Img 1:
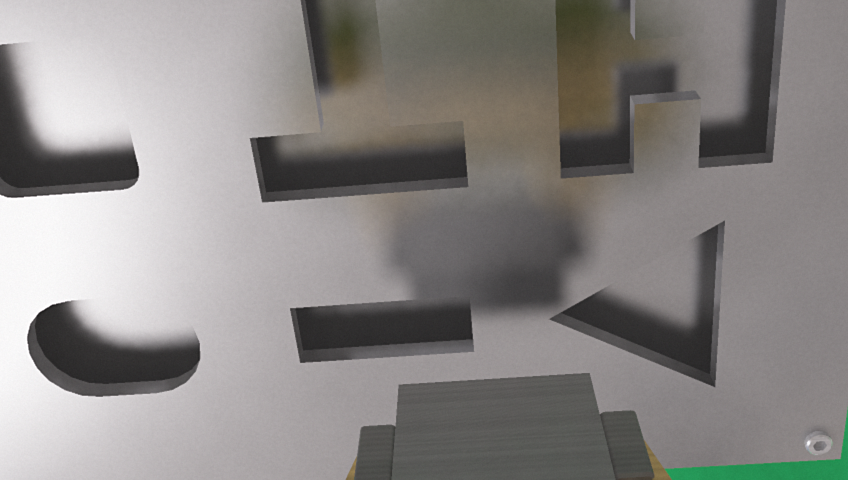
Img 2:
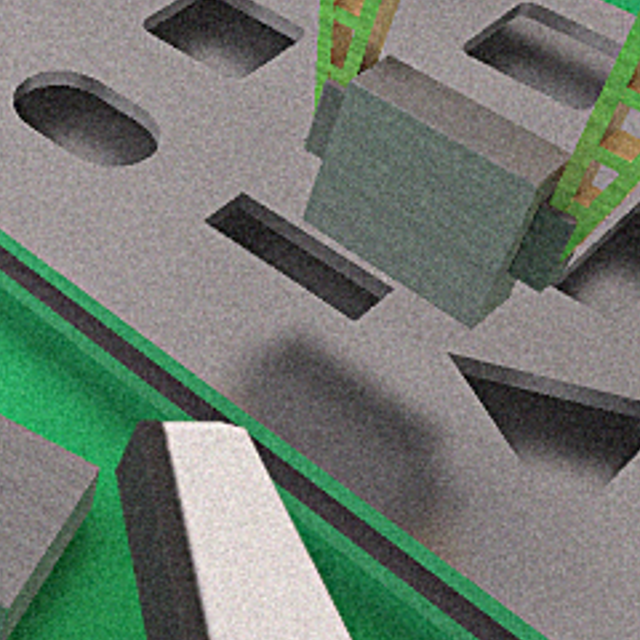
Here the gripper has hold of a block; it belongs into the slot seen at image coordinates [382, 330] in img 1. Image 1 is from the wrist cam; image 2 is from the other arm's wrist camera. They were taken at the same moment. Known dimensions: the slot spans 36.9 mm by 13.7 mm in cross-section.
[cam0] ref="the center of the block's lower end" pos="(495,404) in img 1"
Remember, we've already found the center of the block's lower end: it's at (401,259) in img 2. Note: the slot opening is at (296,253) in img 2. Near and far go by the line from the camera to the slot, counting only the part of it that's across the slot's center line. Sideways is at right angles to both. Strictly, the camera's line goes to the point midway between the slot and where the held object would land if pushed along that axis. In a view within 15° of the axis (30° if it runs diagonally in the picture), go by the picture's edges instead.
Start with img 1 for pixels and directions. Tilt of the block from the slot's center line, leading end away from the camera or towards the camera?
away
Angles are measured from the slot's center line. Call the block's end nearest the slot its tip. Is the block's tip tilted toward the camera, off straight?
No.
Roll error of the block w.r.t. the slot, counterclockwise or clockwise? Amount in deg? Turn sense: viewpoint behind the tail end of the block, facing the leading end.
0°
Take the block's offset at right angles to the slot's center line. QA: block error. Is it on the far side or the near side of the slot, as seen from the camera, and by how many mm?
Far side, 3.0 mm
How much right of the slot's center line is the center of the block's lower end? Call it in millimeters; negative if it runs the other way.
22.5
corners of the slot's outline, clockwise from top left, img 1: (289,308), (469,295), (474,351), (300,363)
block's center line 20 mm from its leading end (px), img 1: (500,473)
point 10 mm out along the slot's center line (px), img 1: (379,358)
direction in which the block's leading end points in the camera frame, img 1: [0.02, -0.44, 0.90]
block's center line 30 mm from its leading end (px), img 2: (450,140)
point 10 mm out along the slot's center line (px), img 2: (306,220)
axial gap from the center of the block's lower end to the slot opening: 20.2 mm
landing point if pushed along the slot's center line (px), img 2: (375,329)
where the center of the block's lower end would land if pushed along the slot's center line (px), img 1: (491,344)
